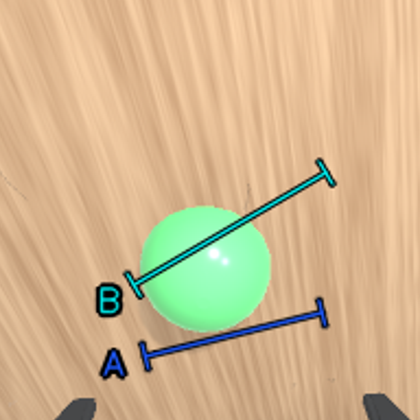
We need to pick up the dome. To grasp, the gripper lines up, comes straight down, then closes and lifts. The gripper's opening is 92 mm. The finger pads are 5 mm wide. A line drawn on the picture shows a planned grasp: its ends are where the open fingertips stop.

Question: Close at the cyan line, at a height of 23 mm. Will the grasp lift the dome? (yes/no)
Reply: no
